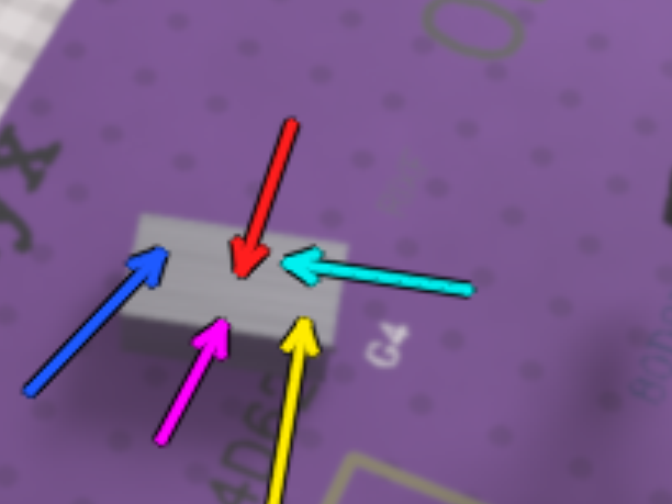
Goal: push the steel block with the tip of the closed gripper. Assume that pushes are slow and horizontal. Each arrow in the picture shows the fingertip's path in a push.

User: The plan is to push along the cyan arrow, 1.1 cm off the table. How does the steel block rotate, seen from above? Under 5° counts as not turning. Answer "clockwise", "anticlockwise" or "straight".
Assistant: anticlockwise

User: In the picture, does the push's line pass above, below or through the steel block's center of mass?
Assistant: Above it

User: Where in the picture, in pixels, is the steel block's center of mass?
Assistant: (233, 297)

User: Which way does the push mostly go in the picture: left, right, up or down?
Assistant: left
